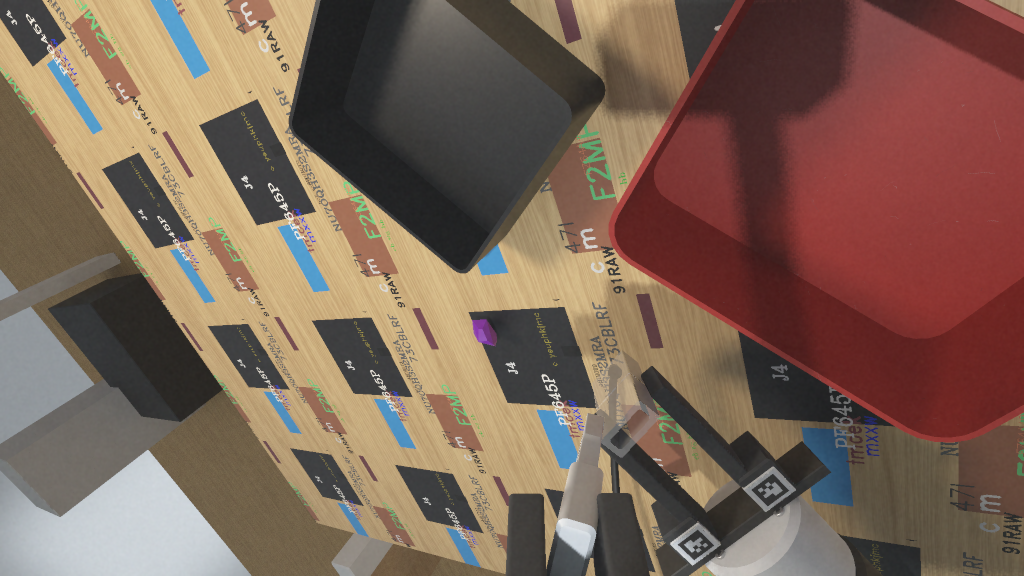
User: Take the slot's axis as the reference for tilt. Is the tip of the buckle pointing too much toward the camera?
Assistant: Yes
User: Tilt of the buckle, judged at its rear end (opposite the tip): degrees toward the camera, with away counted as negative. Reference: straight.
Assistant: -2°
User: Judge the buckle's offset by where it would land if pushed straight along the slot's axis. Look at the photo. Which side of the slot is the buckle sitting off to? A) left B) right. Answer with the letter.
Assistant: A
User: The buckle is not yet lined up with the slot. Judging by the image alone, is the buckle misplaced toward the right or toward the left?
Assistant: Toward the left
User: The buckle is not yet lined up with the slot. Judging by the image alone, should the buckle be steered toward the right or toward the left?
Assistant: Toward the right
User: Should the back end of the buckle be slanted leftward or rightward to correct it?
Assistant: It should be slanted rightward.
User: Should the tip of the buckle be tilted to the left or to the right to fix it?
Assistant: The tip should be tilted to the left.
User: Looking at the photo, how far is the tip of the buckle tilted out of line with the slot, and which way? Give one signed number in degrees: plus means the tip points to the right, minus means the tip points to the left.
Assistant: 9°
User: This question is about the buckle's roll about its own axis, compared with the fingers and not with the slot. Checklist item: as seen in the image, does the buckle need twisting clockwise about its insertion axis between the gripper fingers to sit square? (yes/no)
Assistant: No
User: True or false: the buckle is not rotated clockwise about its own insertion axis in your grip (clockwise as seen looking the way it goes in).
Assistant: False
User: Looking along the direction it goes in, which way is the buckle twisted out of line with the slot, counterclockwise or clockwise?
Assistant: It's twisted 28° counterclockwise out of line.
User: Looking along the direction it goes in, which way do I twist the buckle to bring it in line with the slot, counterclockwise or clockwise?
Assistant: Twist it 28° clockwise.
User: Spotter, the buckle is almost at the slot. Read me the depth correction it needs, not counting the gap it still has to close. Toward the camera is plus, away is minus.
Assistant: -28 mm
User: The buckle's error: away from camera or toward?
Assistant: Toward the camera.
